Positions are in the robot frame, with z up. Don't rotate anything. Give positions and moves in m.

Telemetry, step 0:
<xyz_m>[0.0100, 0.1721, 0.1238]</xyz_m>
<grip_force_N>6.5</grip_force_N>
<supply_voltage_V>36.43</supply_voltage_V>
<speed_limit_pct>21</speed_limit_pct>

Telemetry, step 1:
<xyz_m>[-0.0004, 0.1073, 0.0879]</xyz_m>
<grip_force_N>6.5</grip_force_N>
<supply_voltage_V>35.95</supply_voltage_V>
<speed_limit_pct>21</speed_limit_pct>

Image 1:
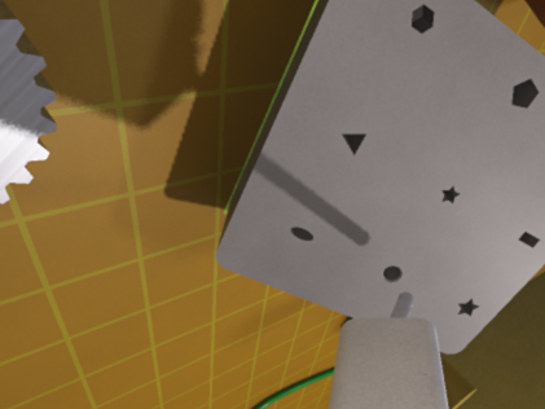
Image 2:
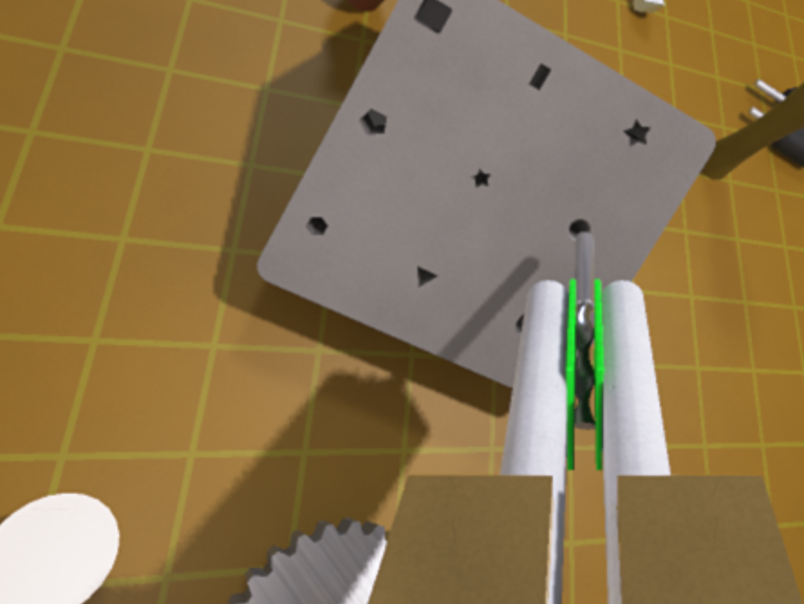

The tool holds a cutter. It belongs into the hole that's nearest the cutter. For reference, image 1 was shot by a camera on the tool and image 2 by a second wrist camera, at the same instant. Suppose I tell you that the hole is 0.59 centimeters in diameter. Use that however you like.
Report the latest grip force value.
6.5 N
